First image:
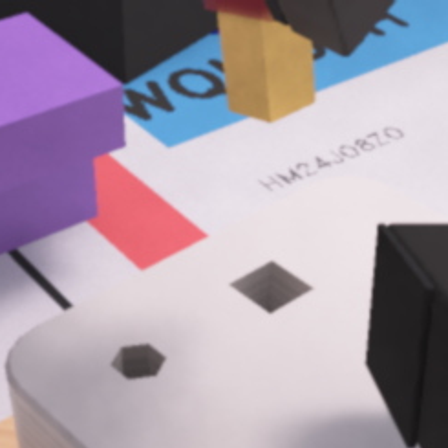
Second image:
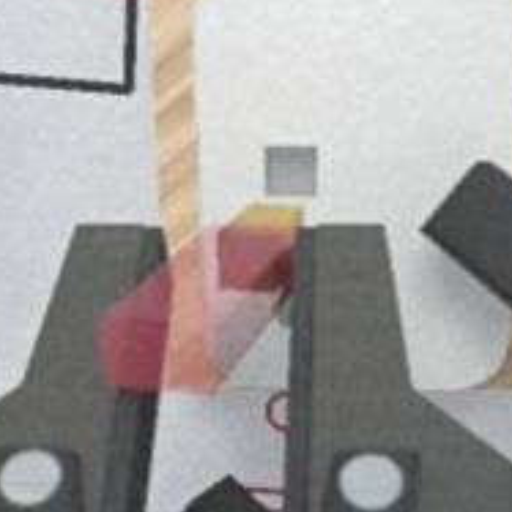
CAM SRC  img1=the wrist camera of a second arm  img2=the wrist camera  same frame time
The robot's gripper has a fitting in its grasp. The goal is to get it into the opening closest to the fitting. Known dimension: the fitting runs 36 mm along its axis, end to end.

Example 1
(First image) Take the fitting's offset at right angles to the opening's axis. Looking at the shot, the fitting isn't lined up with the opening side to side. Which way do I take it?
Right

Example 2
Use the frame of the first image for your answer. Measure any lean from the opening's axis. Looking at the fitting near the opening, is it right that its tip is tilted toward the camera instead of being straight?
Yes

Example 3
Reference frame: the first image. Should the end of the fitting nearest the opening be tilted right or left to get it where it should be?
left

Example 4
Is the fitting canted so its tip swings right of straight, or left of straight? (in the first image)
Right
